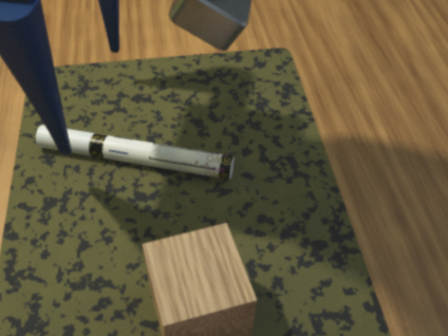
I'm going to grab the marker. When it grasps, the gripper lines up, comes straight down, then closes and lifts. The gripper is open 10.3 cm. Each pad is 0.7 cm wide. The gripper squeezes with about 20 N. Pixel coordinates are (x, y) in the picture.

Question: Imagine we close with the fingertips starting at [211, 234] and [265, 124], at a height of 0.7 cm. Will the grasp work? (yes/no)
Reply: no
